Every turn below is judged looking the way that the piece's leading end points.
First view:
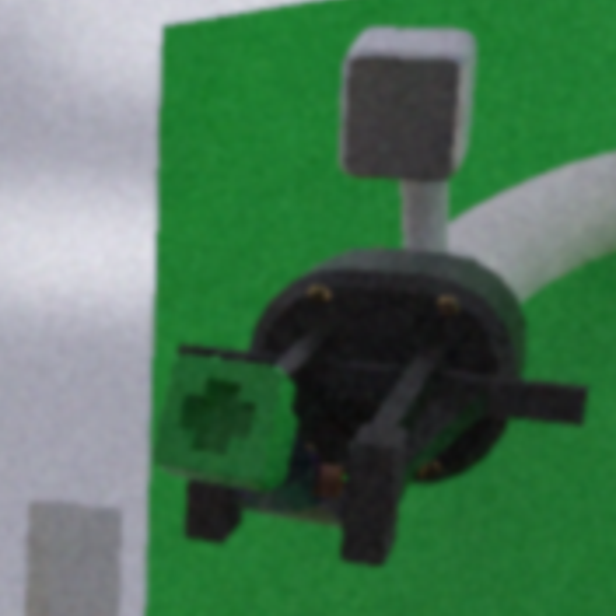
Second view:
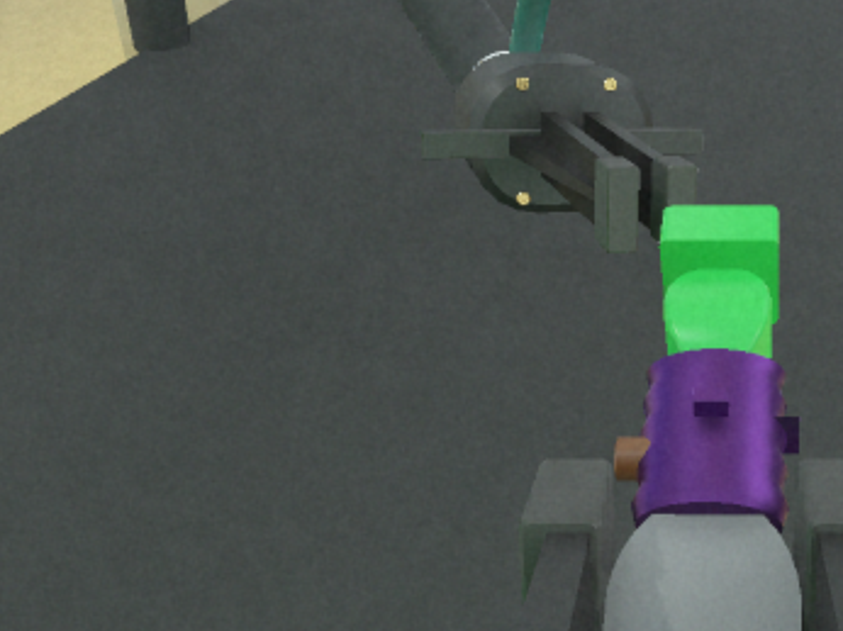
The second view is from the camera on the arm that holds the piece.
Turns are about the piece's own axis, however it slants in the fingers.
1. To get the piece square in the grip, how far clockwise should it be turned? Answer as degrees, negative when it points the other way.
3
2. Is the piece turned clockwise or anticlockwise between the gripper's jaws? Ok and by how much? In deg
anticlockwise, 3 deg
